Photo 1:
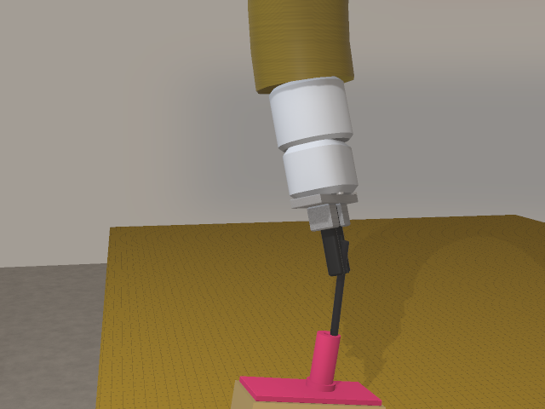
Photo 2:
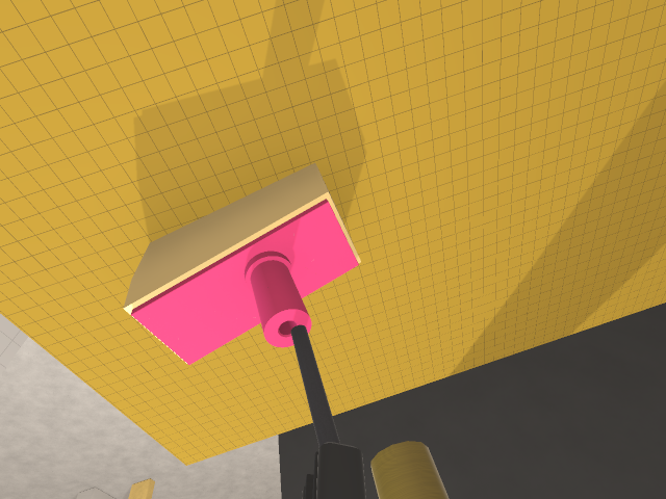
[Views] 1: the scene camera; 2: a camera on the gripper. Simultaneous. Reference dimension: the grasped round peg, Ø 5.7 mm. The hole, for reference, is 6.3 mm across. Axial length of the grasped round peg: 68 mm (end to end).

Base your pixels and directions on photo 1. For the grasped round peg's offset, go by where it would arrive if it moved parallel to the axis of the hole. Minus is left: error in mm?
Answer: 4 mm
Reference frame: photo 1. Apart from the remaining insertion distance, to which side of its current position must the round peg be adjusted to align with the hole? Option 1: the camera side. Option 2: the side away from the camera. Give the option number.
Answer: 2
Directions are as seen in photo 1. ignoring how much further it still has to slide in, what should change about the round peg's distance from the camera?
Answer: make it farther
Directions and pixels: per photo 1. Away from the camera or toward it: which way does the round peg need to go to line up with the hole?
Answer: away
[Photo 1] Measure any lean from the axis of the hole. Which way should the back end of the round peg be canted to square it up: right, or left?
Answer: It should be canted right.
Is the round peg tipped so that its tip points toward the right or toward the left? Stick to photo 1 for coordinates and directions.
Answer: Its tip points toward the right.
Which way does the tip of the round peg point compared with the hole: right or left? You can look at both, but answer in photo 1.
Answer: Right
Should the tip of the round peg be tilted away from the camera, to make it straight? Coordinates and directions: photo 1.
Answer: No
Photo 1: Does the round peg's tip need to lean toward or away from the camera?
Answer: It needs to lean toward the camera.
